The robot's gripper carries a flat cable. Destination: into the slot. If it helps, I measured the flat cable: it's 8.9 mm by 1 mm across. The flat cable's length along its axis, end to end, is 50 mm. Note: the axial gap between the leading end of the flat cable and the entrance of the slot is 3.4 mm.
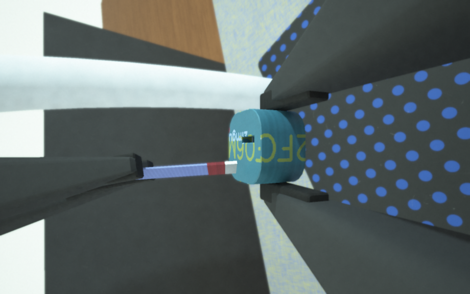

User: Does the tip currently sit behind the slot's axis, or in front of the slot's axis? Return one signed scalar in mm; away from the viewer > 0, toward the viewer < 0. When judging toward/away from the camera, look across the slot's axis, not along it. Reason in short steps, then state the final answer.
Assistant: Tip at [236, 167], slot at [247, 139]
Gap along the axis ≈ 3.4 mm
Pushed straight in, it lands at [245, 167]
Its miss has a component of 2.5 px away from the viewer
Scale that way ≈ 1.23 px/mm
Offset = 2.5 / 1.23 = 2.0 mm
So: 2.0

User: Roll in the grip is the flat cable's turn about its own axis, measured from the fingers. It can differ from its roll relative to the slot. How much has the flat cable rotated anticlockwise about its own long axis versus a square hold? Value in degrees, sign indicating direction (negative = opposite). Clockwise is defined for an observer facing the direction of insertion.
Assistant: 17

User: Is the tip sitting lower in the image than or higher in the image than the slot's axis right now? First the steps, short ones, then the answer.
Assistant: Tip at [236, 167], slot at [247, 139]
Gap along the axis ≈ 3.4 mm
Pushed straight in, it lands at [245, 167]
Its miss has a component of 27.3 px toward the bottom of the picture
Scale that way ≈ 2.84 px/mm
Offset = 27.3 / 2.84 = 9.6 mm
So: Lower

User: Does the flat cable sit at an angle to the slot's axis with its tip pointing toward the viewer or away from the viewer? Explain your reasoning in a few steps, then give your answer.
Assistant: If it were straight, the flat cable would be seen about 67° from end-on
It's seen about 86° from end-on
Its rear end leans 86 - 67 = 19° away from the viewer, so its tip points toward the viewer
So: Toward

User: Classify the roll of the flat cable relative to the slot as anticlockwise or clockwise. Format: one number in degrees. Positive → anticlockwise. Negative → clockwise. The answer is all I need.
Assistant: 28
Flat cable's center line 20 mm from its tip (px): [178, 171]
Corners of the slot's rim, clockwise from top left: [241, 137], [254, 136], [254, 142], [241, 142]
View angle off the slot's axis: 64°
